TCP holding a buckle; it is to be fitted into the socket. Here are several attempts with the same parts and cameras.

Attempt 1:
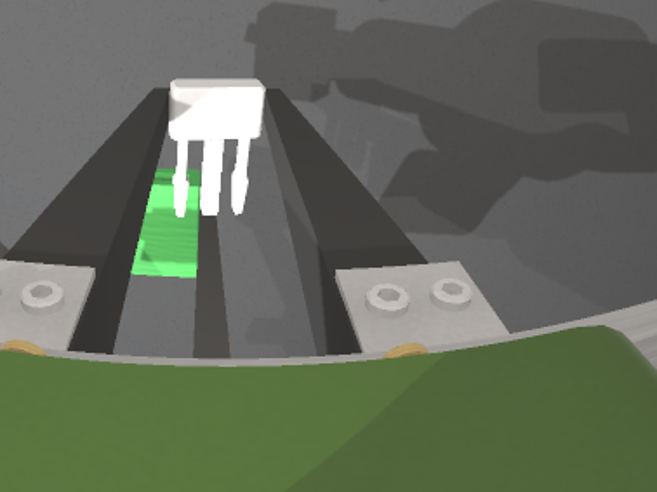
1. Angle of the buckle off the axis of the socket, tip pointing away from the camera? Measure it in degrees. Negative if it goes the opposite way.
4
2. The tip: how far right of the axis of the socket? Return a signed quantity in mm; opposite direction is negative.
18.6
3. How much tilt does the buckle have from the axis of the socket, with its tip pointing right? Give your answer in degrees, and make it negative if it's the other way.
-2
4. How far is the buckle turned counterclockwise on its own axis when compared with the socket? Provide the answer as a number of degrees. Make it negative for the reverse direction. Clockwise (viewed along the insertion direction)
12
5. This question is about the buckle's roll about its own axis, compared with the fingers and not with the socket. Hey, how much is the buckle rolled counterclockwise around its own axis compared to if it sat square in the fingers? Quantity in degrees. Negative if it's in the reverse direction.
12
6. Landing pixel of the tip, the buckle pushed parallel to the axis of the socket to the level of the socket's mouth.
[208, 212]
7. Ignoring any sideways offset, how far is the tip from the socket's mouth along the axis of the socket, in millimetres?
0.6 mm

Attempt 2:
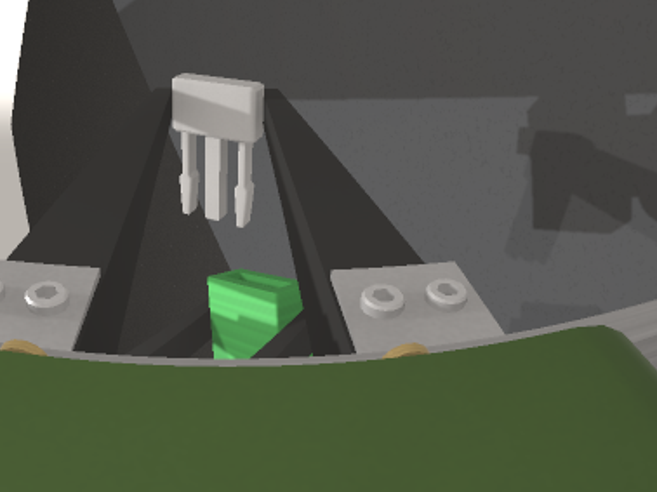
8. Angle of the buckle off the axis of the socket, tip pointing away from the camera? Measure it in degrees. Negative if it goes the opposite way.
21
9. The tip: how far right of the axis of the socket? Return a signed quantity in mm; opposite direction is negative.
-11.6
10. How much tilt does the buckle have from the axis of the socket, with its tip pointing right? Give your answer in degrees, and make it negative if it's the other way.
-5
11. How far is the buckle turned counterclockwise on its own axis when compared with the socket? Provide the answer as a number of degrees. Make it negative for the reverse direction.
27
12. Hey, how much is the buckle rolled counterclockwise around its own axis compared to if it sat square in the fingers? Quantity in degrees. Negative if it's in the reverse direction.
-26
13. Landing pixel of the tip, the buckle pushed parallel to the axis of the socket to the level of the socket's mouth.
[219, 271]
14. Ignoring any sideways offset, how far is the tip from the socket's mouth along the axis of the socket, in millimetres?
18.8 mm

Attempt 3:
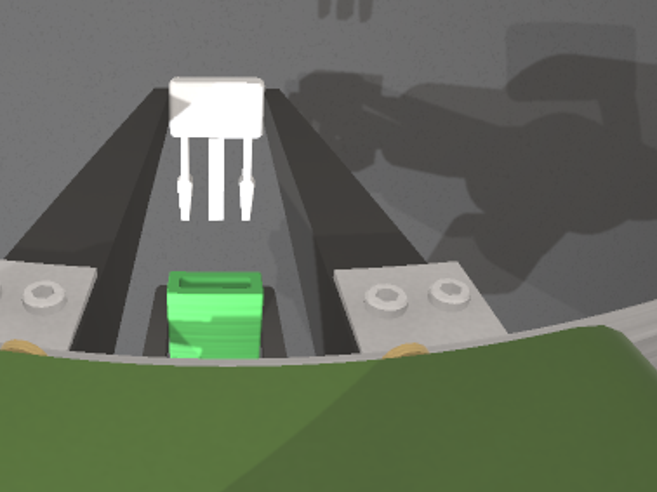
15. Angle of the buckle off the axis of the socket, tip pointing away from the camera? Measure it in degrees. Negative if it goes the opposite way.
0
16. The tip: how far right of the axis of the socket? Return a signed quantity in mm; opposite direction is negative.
0.0
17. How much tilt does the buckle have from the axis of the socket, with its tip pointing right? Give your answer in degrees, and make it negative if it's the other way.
0
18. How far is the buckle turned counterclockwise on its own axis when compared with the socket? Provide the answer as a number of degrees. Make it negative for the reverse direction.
0
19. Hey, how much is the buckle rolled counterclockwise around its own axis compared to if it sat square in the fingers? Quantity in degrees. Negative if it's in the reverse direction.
0
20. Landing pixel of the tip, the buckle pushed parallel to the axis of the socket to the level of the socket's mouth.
[215, 282]
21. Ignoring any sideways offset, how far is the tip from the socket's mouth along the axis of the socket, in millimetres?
27.1 mm

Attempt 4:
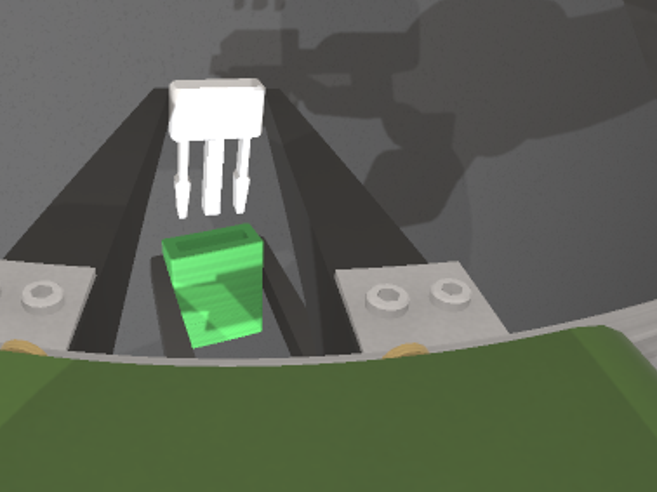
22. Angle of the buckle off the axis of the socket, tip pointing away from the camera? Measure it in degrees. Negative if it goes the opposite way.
6
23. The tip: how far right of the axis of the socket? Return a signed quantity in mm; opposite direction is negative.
-0.1
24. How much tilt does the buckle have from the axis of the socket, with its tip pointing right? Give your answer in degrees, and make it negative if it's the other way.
-5
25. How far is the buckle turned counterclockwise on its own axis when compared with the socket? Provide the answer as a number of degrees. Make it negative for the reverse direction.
-6
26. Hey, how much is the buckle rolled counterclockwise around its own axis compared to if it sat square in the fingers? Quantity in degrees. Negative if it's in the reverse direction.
13
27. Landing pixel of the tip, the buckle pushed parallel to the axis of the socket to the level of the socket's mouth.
[211, 240]
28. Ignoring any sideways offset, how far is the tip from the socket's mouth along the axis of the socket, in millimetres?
12.3 mm

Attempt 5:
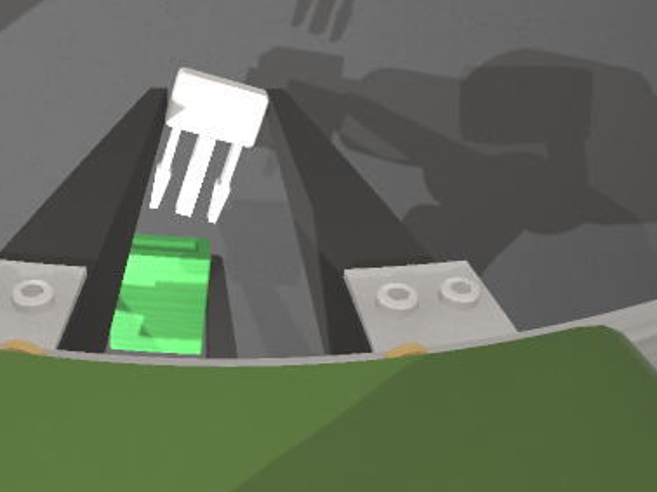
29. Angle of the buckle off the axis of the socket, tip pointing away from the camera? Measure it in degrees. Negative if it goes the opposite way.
2
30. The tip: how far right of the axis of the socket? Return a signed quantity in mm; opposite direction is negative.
6.7
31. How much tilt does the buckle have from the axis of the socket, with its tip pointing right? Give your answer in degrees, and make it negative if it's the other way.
-12
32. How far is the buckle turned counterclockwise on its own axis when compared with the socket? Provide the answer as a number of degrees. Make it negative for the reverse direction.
0
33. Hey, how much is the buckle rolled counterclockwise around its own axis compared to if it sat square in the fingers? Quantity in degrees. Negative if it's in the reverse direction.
3
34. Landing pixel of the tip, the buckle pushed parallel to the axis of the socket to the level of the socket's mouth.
[180, 243]
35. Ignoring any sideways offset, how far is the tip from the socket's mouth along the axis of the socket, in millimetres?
12.6 mm

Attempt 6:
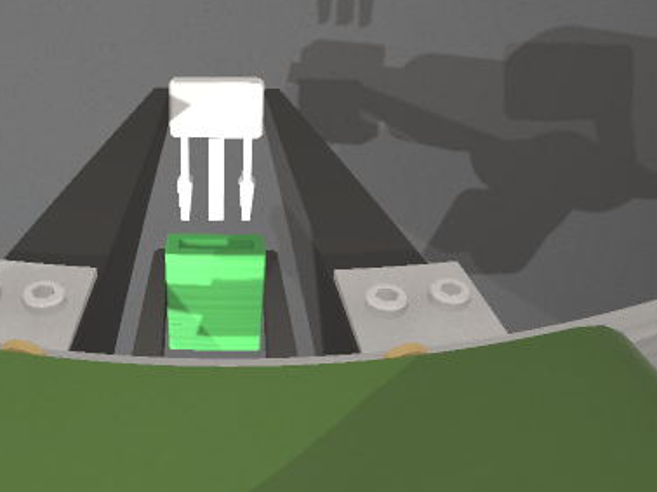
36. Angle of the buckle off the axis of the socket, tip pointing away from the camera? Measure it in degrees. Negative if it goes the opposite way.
0
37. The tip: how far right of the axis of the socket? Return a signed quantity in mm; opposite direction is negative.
0.0
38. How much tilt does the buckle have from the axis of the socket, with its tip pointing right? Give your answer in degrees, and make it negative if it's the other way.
0
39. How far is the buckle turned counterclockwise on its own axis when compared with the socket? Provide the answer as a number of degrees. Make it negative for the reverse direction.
0
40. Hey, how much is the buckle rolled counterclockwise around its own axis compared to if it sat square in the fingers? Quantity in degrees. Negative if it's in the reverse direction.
0
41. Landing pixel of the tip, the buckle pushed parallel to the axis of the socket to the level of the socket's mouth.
[215, 244]
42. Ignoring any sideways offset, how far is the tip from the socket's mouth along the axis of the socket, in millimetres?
10.8 mm

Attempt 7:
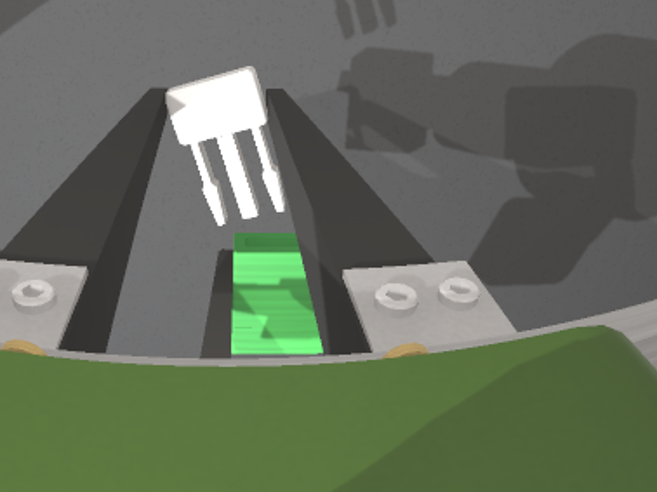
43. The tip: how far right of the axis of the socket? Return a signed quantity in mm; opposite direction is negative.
-11.0
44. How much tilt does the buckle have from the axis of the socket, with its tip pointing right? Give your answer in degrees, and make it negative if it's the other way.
18
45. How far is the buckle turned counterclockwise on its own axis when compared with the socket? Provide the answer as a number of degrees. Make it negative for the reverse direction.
-7
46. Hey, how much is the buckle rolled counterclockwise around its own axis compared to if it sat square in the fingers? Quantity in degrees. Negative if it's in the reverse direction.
-9
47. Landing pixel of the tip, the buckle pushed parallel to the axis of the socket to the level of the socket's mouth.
[250, 241]
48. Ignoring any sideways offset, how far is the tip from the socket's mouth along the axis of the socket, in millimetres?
10.1 mm

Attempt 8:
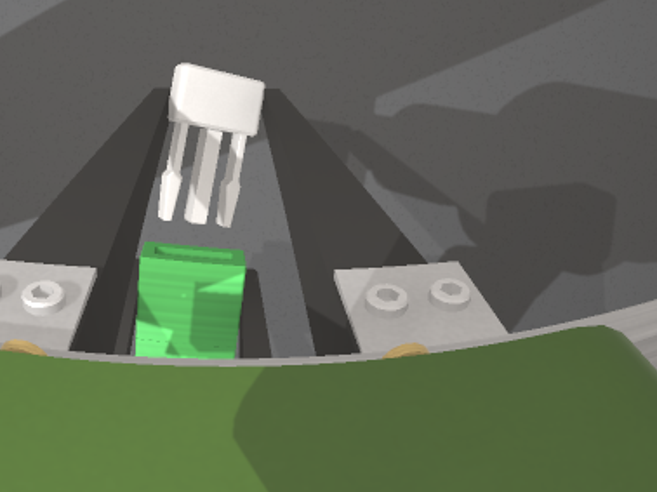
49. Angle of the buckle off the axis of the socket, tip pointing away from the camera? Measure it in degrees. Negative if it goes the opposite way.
-10
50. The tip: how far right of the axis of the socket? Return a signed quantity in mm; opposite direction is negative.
-0.7
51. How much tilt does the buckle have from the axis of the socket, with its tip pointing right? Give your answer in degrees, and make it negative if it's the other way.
-5
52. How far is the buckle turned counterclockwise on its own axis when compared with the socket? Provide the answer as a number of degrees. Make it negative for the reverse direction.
23
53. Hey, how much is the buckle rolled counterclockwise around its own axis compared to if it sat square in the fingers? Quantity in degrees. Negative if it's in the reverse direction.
25
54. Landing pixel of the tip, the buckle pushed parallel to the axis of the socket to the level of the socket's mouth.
[191, 260]
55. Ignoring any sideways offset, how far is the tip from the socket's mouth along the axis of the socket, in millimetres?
12.9 mm
